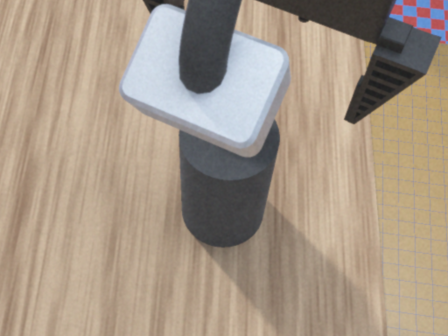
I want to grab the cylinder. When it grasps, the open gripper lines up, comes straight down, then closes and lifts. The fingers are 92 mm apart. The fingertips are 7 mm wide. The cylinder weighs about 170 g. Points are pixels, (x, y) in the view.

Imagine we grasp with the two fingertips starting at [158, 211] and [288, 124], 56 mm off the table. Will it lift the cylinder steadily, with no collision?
Yes.
